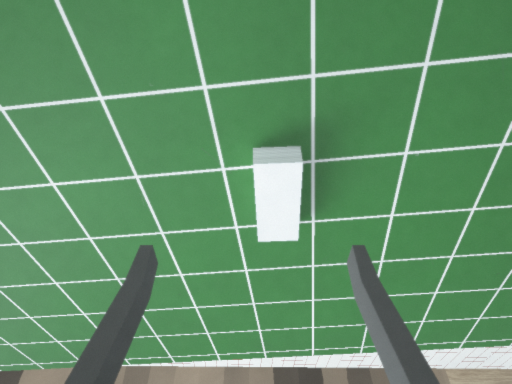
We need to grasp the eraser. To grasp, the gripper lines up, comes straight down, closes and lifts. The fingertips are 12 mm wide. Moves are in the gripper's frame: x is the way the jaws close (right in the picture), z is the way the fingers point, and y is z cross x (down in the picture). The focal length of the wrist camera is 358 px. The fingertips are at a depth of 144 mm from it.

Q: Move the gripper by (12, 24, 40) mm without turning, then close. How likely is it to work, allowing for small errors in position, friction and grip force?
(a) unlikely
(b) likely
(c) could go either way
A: b

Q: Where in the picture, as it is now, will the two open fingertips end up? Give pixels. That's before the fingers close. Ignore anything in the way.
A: (201, 220) and (348, 220)

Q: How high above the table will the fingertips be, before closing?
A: 3 mm

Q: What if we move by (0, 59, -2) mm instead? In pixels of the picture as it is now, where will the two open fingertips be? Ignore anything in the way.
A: (176, 326) and (328, 325)
